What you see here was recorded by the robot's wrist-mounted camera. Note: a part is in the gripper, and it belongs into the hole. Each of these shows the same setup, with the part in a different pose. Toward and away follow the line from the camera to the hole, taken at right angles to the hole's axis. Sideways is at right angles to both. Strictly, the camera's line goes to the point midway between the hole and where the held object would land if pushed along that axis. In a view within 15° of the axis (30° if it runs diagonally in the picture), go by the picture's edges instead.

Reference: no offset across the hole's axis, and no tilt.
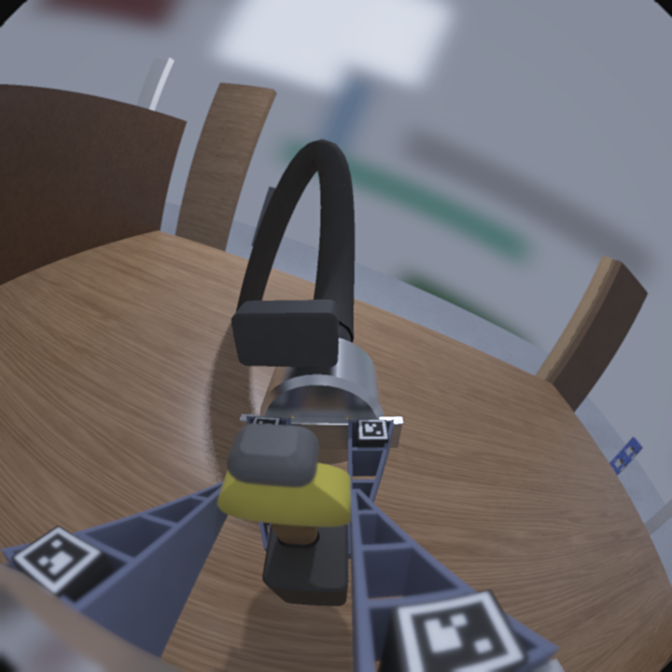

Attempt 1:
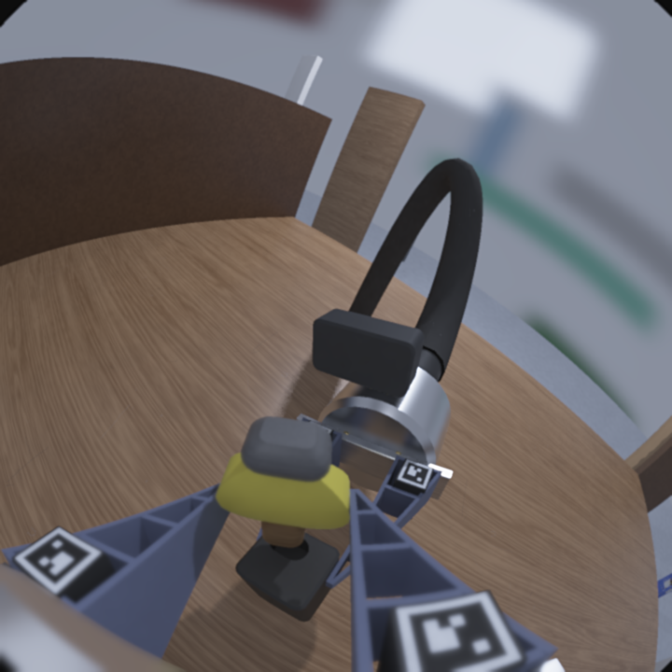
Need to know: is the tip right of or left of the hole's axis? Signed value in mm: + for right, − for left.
-1.4
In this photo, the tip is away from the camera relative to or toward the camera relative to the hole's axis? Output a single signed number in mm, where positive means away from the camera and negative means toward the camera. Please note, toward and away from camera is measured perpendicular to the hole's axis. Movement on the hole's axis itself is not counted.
1.5
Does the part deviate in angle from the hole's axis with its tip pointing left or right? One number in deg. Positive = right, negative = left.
-7
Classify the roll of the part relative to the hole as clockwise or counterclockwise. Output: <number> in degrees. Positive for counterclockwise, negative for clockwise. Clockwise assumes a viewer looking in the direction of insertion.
28
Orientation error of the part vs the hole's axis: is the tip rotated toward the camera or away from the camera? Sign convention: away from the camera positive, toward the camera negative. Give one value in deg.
-1
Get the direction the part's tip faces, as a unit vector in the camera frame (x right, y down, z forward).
[-0.16, 0.90, 0.40]

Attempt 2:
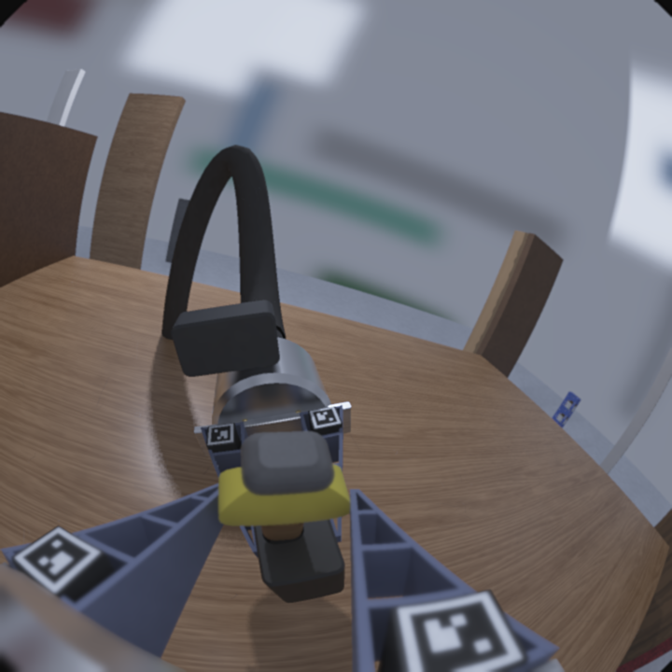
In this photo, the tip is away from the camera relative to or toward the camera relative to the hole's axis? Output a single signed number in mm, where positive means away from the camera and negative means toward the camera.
-0.3
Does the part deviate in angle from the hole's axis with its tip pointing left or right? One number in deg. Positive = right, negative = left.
-8
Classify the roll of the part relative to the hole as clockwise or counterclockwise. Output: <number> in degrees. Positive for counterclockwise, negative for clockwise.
-3
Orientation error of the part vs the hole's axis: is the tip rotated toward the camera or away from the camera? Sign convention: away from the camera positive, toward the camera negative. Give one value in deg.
8
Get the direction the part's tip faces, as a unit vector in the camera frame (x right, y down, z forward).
[-0.18, 0.83, 0.53]

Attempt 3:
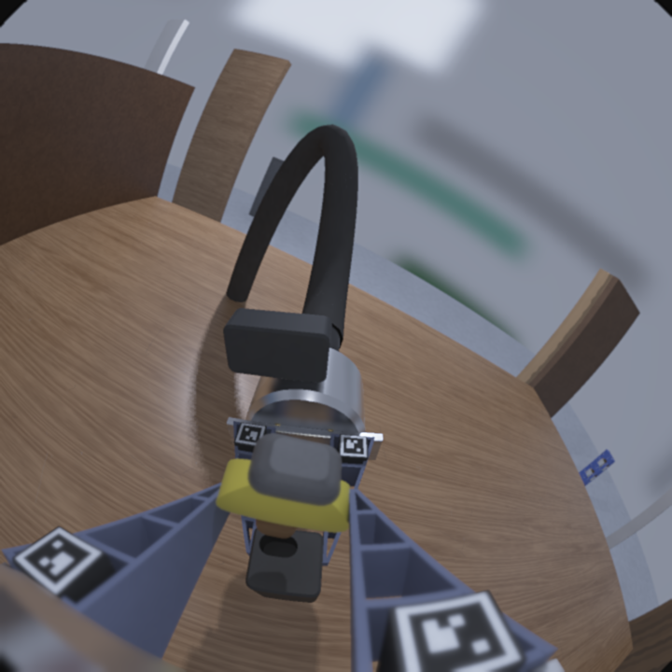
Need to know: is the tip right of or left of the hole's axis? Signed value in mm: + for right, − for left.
1.4
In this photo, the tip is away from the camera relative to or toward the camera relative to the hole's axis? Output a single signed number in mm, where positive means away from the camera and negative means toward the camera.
4.0
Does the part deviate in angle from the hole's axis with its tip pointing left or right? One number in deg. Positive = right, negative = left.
-9
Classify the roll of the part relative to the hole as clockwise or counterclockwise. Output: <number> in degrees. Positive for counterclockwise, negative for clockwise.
-1
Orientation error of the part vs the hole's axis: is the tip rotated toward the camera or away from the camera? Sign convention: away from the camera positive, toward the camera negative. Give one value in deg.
5
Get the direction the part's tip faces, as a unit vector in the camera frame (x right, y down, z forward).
[-0.28, 0.78, 0.55]

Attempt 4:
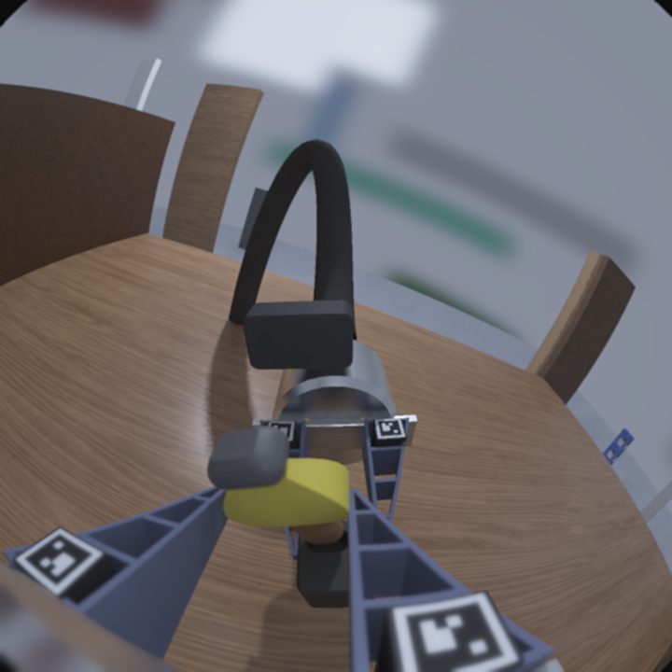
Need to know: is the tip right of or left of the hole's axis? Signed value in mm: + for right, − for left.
-1.2
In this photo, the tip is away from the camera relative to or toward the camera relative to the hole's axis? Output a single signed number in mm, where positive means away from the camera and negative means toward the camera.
1.9
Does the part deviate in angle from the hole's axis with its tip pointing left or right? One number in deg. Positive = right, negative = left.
20
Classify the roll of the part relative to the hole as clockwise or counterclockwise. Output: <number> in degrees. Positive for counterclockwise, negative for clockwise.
-3
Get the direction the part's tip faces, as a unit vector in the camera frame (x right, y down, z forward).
[0.35, 0.81, 0.47]

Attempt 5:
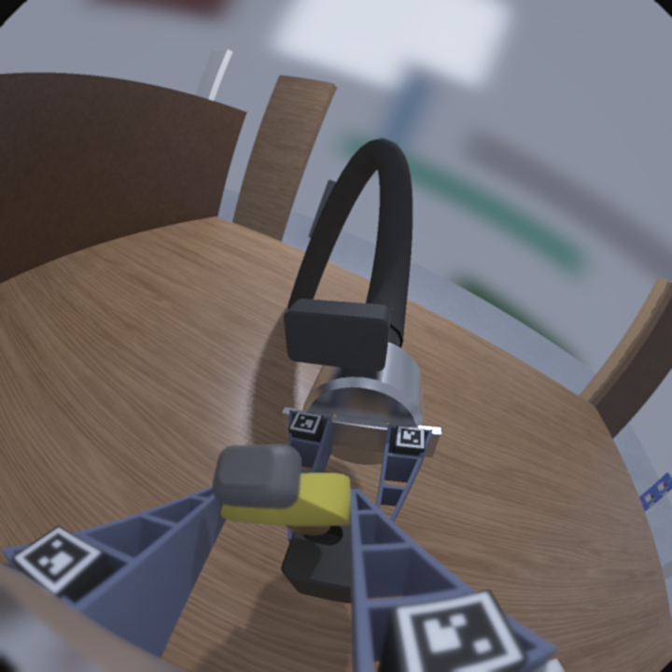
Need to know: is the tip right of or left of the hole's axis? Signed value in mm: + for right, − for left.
-4.0
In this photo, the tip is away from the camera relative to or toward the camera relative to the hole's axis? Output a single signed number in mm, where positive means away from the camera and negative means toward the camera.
1.7
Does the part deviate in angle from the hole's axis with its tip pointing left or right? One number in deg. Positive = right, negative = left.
12
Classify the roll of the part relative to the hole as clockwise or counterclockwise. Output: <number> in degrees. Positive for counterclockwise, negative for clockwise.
11
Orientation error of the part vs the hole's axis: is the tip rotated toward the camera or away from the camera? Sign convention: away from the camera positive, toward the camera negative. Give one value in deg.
9
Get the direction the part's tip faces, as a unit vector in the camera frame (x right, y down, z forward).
[0.18, 0.75, 0.64]

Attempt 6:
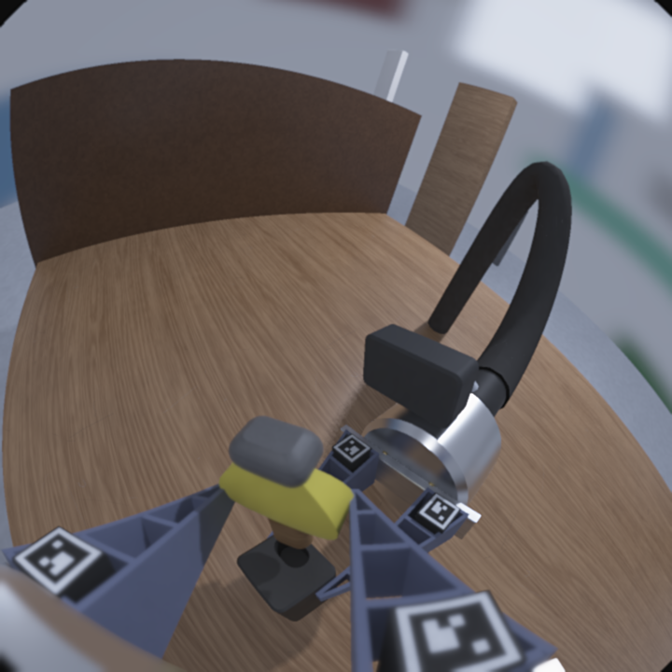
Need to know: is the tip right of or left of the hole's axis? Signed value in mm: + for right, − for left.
3.4
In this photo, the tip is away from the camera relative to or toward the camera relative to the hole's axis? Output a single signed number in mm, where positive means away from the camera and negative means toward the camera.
1.1
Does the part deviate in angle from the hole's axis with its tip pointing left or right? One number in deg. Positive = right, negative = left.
-3
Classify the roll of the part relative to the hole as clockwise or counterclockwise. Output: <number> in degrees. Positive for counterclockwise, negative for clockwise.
27
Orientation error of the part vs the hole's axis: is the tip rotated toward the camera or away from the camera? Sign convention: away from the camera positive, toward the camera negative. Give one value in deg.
-2
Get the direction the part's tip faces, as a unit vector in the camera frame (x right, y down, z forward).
[-0.03, 0.90, 0.44]
